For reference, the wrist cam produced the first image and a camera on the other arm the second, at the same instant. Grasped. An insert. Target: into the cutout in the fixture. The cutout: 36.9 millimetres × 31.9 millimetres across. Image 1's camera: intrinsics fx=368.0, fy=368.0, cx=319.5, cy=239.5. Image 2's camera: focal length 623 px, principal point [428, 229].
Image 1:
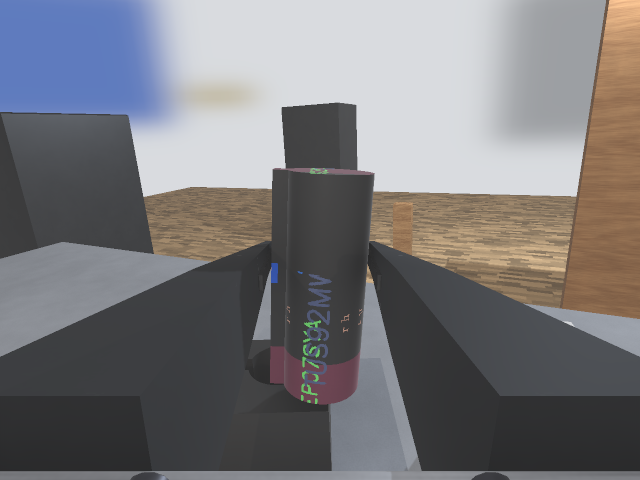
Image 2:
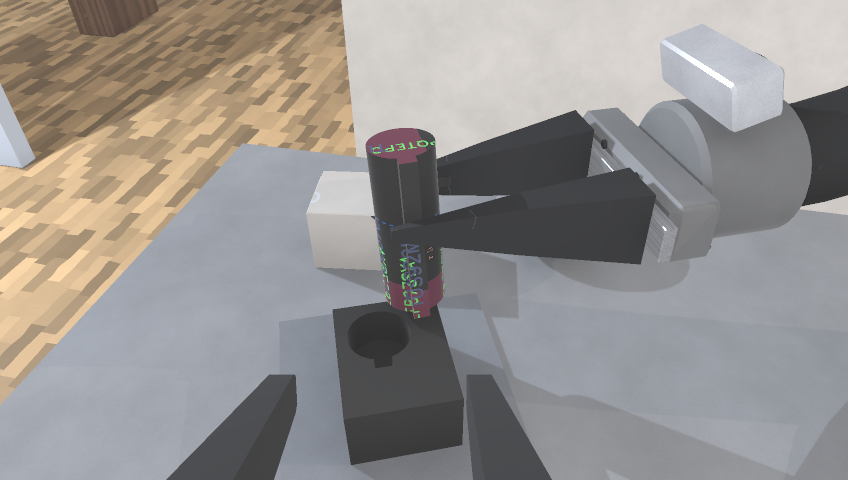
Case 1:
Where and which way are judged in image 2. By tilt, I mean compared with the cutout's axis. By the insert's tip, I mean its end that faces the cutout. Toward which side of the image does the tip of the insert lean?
Right

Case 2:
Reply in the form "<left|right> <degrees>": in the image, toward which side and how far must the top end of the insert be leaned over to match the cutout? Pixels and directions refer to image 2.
right 3

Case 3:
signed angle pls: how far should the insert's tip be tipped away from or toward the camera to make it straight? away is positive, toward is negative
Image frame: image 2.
+5°

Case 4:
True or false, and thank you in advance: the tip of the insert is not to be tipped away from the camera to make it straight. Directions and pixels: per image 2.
False

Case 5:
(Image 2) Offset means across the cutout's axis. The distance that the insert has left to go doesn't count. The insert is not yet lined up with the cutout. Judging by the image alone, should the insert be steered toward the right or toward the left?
Toward the left

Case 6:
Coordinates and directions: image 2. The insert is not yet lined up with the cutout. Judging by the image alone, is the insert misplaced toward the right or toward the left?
Toward the right

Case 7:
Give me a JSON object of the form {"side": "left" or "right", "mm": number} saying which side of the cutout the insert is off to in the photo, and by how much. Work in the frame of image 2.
{"side": "right", "mm": 20}

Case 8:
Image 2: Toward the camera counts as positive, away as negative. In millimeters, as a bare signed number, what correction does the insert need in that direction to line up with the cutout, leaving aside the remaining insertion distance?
21
